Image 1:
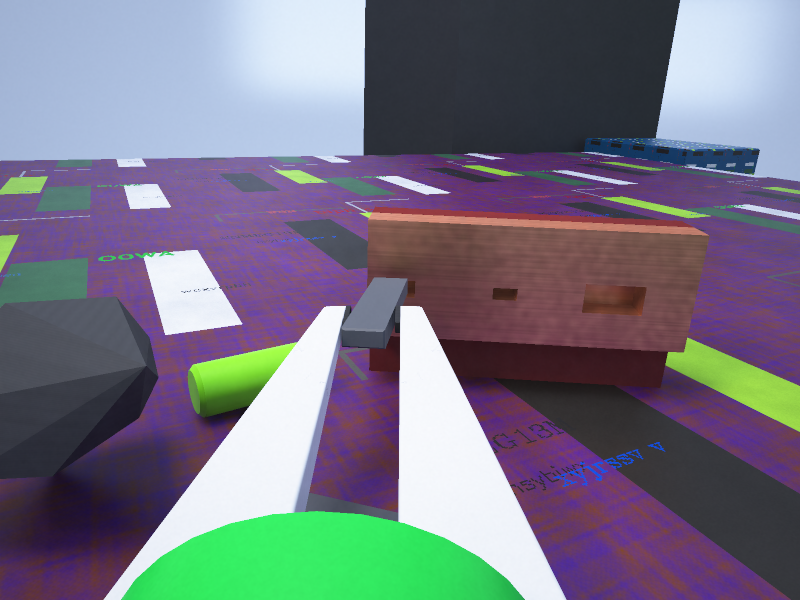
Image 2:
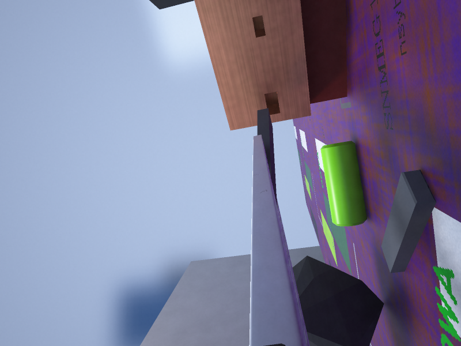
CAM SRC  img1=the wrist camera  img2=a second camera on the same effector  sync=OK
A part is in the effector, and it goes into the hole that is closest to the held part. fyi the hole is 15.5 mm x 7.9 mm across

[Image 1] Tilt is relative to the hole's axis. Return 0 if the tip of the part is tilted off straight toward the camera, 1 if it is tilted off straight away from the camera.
1
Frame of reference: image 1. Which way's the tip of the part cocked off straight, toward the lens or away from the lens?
Away
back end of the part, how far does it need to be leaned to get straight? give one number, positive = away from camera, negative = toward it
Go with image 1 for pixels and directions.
+1.9°
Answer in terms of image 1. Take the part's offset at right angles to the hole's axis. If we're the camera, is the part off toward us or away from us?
toward us
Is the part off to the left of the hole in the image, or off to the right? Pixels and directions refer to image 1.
It's off to the left.
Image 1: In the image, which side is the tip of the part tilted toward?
Right
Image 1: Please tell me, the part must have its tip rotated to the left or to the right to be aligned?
To the left.
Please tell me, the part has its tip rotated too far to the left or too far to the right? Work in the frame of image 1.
Too far to the right.
